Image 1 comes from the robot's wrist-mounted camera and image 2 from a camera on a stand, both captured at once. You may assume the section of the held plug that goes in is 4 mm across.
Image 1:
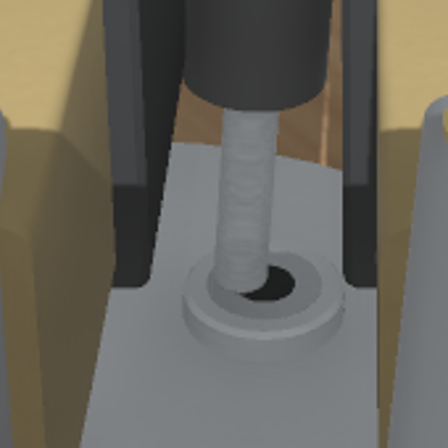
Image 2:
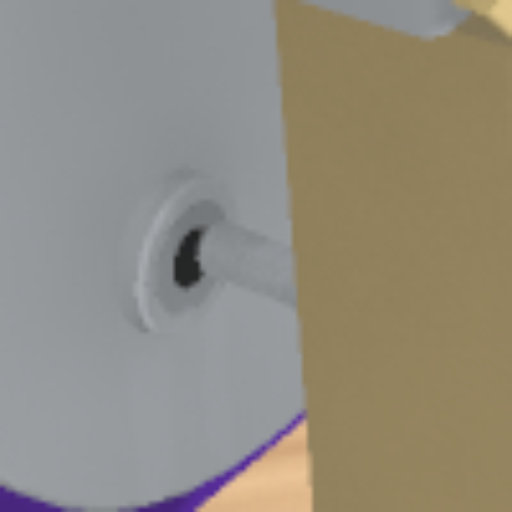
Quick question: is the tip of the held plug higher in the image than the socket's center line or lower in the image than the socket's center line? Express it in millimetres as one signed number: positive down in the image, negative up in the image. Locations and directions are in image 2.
-1
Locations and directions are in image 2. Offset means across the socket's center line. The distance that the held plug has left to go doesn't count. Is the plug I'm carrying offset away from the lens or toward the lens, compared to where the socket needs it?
It's offset away from the lens.
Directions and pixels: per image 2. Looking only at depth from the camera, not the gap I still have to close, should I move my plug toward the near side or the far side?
Toward the near side.
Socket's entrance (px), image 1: x=264, y=283
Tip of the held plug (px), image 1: x=239, y=282
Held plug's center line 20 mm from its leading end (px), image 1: x=255, y=48
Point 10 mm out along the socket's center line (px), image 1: x=266, y=169
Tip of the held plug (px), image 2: x=209, y=244
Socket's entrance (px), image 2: x=192, y=257
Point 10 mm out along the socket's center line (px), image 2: x=303, y=297
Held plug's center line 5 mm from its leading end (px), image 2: x=263, y=265
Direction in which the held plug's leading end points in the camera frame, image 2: [-0.79, -0.24, 0.57]
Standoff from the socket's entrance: 0 mm
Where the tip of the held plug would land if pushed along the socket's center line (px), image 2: x=207, y=243
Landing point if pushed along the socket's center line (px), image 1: x=239, y=284
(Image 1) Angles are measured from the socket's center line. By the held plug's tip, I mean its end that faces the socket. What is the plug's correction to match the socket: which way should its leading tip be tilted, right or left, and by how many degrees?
Right, 2.3 degrees
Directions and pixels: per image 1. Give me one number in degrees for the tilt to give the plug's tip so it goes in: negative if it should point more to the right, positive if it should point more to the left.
-2.3°
